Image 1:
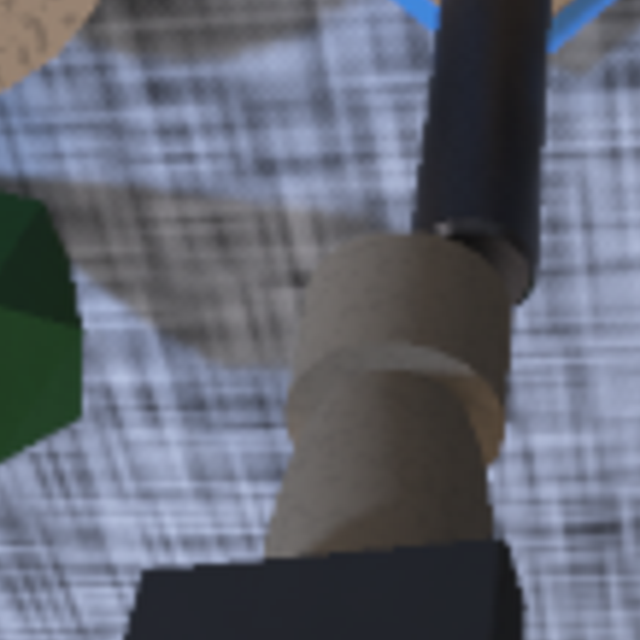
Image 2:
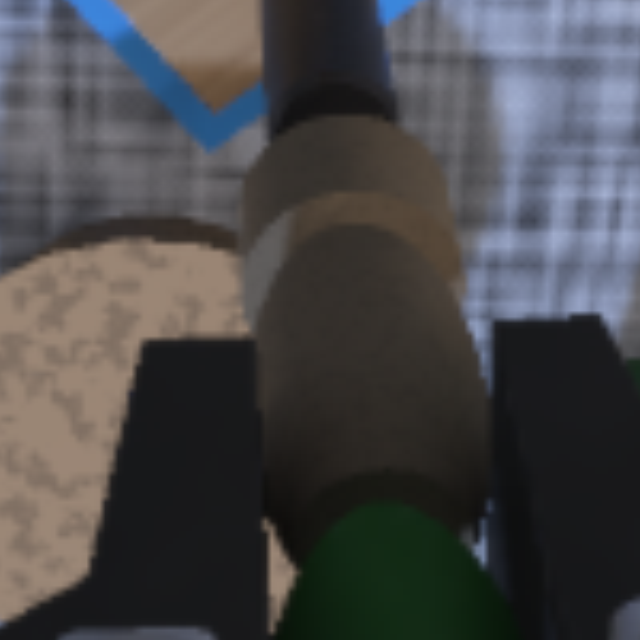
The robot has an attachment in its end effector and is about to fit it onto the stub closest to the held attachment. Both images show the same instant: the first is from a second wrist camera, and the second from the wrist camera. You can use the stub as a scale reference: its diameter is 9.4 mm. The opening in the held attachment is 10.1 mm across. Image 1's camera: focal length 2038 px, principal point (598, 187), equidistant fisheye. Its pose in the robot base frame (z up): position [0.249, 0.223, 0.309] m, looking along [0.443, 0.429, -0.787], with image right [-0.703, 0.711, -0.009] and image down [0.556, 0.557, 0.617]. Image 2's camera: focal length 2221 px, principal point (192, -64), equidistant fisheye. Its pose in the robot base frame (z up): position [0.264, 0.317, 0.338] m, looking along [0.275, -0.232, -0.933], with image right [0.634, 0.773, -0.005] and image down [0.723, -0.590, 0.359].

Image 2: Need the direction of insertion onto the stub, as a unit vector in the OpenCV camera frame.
[0.01, -0.36, 0.93]
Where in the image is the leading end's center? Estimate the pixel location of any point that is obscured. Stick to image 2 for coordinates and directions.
(343, 207)
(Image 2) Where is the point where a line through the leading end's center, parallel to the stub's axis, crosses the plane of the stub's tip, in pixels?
(341, 192)
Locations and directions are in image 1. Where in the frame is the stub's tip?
(471, 275)
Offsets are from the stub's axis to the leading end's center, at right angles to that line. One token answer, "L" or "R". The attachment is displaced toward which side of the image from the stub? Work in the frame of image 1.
L
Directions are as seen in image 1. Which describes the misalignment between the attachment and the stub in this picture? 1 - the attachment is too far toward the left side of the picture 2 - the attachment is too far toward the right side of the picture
1
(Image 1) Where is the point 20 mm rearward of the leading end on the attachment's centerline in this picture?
(383, 519)
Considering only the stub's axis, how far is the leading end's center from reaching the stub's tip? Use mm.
2.3 mm
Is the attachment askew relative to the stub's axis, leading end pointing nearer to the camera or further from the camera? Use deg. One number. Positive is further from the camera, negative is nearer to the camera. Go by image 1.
0
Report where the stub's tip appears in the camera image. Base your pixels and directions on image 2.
(334, 135)
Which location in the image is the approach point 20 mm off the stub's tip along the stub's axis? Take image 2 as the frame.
(351, 280)
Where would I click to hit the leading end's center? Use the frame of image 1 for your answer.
(408, 308)
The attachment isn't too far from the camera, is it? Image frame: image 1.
Yes, it is.
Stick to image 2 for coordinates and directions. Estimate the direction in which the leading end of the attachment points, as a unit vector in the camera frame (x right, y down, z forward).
[0.01, -0.36, 0.93]
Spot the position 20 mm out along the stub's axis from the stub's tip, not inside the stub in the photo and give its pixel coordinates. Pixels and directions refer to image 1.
(453, 482)
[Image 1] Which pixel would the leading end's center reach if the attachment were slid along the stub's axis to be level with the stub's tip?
(411, 287)
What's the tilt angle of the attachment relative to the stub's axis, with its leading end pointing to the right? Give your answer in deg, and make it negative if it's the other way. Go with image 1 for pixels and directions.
0
